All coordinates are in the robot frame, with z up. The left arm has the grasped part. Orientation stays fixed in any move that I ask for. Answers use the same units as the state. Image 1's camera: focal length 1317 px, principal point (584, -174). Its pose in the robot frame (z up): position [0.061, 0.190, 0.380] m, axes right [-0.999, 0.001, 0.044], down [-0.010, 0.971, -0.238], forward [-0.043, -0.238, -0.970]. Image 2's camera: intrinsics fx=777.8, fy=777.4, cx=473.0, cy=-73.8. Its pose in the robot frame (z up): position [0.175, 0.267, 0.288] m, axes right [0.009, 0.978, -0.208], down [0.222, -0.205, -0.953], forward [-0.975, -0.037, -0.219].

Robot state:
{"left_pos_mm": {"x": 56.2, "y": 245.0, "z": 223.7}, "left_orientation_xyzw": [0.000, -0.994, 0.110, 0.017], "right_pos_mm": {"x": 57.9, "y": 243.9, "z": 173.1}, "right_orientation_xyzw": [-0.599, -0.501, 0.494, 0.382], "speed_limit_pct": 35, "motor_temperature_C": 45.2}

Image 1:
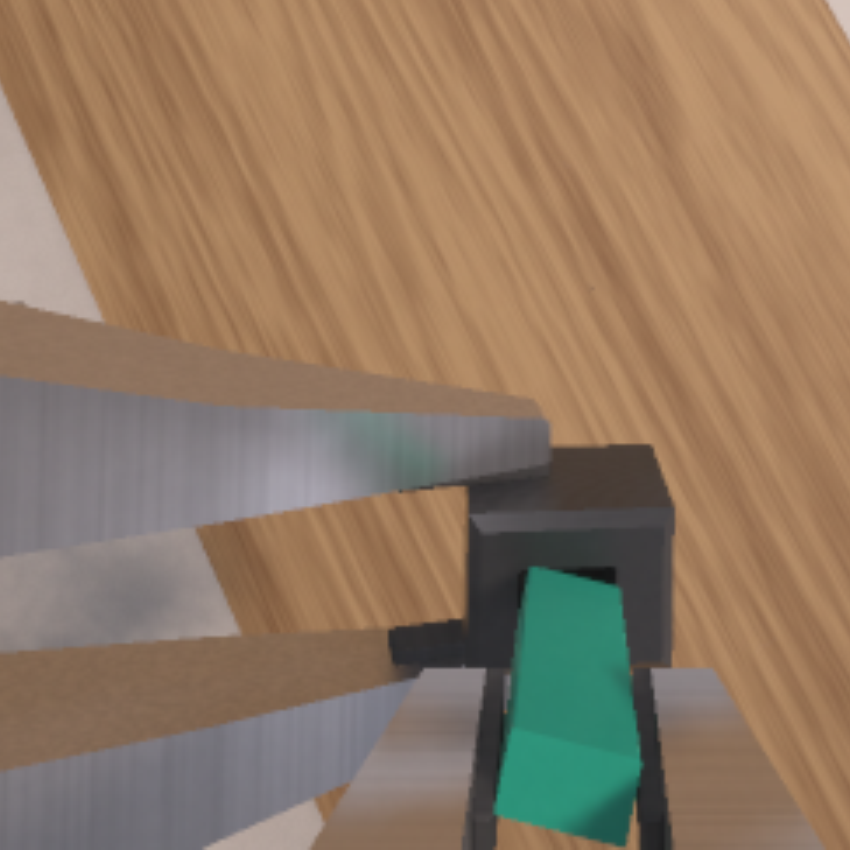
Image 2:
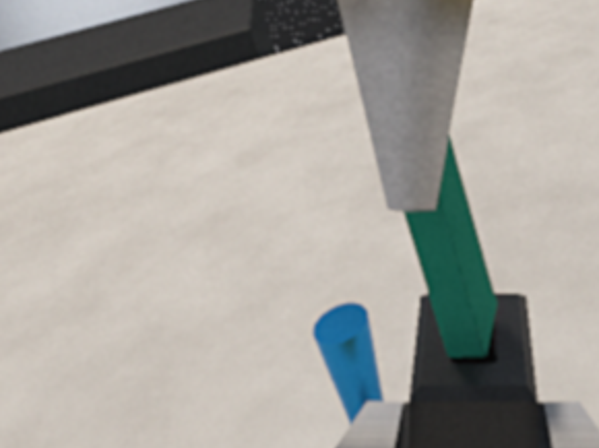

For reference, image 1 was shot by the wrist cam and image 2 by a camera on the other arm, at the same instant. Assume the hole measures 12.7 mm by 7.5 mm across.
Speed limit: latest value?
35%

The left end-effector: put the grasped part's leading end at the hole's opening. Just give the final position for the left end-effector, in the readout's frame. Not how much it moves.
{"x": 56.3, "y": 244.8, "z": 222.0}

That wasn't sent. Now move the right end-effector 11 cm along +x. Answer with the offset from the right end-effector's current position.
{"x": 110.0, "y": 0.0, "z": 0.0}
